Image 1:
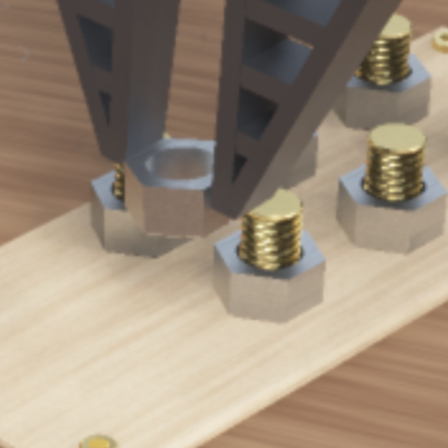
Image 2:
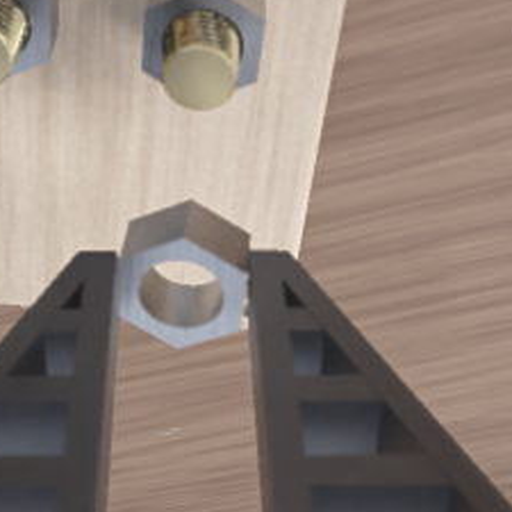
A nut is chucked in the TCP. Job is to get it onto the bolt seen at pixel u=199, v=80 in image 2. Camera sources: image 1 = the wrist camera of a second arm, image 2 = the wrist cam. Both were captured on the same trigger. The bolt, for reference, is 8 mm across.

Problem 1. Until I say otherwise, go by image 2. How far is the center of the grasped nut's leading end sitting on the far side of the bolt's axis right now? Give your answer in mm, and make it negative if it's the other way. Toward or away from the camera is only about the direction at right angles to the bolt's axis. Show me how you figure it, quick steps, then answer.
Image 2: leading end at (188, 252), bolt at (199, 80)
Image 1: leading end at (184, 213), bolt at (272, 202)
Let g be the gap along the axis, d the offset away from image 2's camera, and s the offset to the right in image 2
s ≈ 0.4 mm
In image 2 it looks 18.3 mm out along the axis: 0.49 g + 0.87 d = 18.3
In image 1 it looks -1.8 mm out along the axis: 0.87 g - 0.39 d - 0.31 s = -1.8
Solving: g = 6.0 mm, d = 17.7 mm
Answer: 17.7
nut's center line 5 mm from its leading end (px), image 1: (183, 176)
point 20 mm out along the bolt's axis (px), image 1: (281, 61)
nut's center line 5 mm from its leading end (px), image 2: (182, 283)
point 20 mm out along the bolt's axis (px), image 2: (188, 195)
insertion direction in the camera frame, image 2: [0.06, -0.55, 0.84]
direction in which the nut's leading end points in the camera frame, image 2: [0.13, -0.55, 0.83]
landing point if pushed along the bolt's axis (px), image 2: (191, 219)
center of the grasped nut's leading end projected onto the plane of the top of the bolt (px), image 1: (182, 254)
